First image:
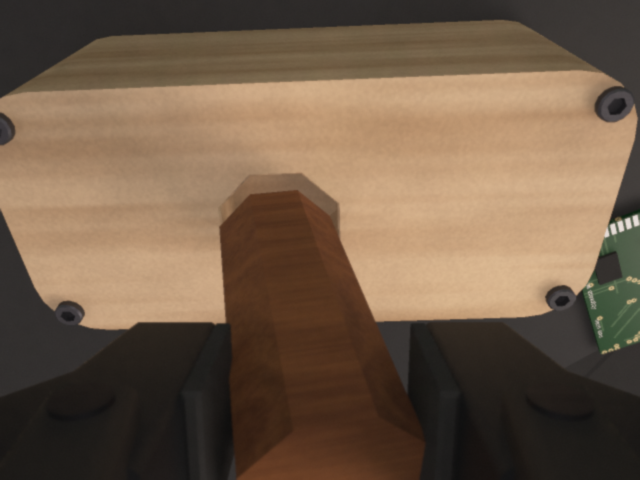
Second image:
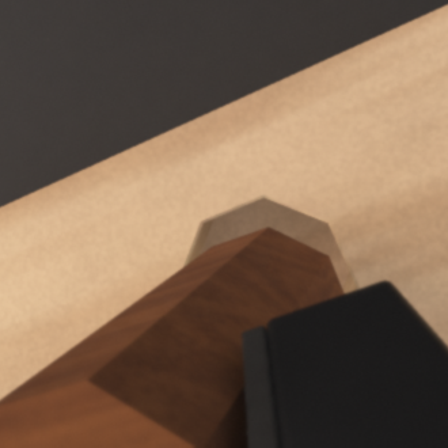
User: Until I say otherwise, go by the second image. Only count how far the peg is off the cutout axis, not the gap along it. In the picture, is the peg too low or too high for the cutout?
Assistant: It's too low in the picture.
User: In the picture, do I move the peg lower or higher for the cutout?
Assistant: Move it higher in the picture.
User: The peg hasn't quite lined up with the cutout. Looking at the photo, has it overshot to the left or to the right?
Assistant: It has overshot to the right.
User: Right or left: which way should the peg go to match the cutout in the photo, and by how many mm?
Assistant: Left, 0.8 mm
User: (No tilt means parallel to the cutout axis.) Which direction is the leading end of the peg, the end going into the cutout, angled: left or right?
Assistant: right
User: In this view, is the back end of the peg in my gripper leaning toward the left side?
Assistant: Yes
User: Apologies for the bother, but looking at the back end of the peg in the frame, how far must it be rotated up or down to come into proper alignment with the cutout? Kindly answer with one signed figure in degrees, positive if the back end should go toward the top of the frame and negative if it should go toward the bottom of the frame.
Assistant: +4.7°
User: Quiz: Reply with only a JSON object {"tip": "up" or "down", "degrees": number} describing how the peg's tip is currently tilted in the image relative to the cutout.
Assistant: {"tip": "up", "degrees": 4.7}
